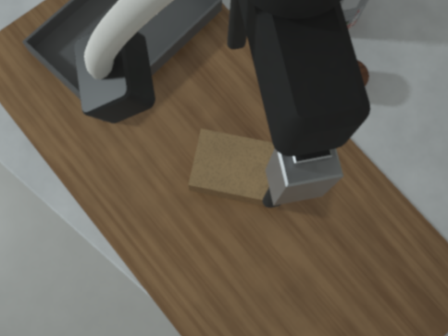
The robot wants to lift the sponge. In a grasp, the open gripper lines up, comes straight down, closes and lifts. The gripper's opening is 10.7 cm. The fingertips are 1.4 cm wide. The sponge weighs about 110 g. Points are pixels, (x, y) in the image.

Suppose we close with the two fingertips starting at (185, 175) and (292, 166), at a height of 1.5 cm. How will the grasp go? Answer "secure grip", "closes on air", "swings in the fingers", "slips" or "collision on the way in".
secure grip
